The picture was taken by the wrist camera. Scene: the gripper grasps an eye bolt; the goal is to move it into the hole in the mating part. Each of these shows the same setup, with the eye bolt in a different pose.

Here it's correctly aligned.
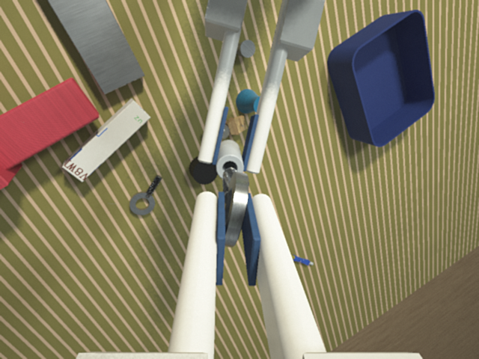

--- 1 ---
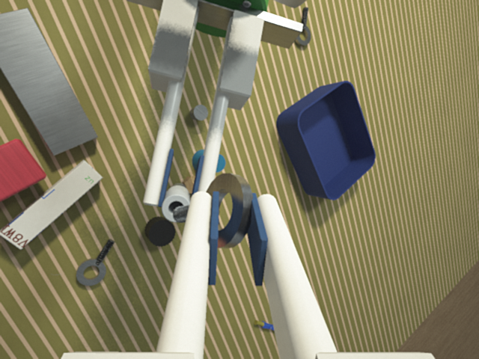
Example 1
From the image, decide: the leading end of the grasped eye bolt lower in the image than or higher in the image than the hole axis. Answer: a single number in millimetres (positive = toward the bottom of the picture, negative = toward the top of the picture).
1

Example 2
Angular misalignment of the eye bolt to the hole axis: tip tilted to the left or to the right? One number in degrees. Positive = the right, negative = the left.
-28

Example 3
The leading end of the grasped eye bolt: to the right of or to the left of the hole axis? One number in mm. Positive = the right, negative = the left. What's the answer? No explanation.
2

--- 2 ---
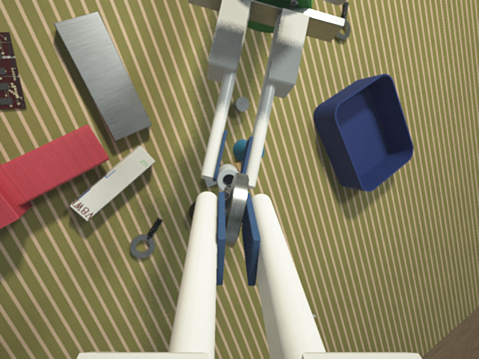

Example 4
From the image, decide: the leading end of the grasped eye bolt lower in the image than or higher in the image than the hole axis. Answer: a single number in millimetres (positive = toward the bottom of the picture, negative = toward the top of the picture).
1

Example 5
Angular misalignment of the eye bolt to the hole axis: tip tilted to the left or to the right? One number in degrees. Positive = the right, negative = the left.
1

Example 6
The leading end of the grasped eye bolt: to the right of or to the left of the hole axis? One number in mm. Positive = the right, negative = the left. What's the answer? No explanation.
0

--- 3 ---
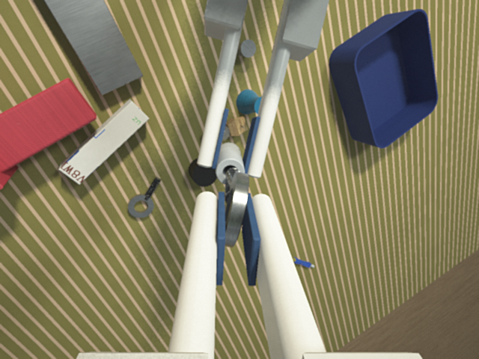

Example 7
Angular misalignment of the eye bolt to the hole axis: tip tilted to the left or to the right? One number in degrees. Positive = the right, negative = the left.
2

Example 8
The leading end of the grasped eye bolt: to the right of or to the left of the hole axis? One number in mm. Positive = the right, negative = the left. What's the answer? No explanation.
2

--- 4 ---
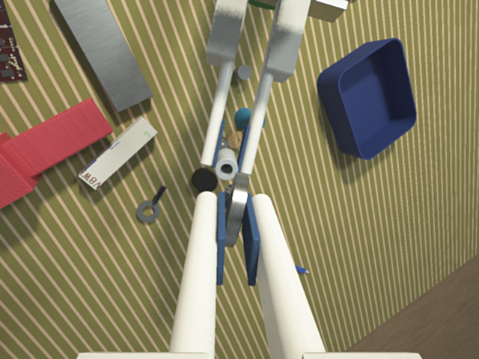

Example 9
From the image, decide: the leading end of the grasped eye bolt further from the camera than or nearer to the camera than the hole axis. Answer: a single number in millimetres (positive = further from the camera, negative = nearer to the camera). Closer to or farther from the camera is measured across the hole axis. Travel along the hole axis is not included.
0

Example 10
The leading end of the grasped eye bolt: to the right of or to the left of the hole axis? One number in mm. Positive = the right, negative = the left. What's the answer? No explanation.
2

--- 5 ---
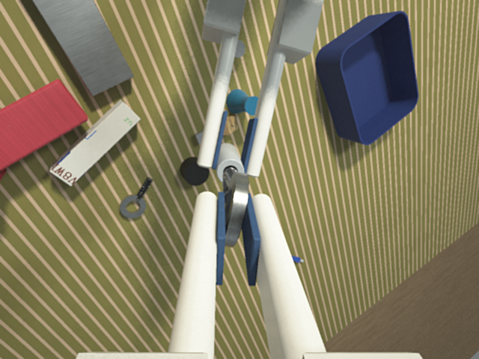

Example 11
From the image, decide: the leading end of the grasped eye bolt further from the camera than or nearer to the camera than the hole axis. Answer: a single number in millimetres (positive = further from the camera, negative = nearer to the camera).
-2

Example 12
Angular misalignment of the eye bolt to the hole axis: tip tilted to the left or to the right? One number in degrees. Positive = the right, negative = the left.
3

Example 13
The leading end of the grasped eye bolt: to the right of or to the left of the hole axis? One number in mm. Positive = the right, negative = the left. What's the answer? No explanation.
0

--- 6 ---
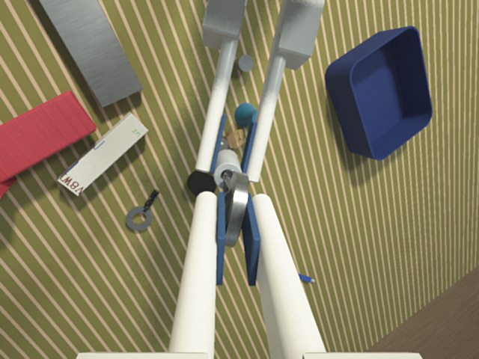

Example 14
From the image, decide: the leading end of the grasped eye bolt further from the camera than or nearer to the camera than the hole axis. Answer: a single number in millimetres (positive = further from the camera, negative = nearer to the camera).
-1

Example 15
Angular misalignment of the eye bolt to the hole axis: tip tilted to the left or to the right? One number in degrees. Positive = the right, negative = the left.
0

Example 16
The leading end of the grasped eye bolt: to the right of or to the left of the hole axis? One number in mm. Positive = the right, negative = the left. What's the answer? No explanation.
1

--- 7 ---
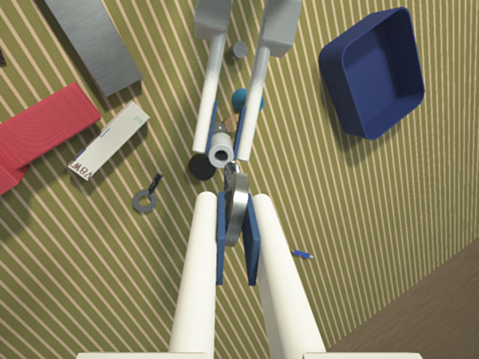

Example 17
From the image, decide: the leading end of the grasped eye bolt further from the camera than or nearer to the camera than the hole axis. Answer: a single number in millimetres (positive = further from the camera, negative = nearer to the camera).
-2

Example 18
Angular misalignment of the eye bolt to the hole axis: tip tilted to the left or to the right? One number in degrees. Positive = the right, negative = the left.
1

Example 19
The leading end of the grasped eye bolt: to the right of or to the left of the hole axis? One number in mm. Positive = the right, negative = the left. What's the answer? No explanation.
5
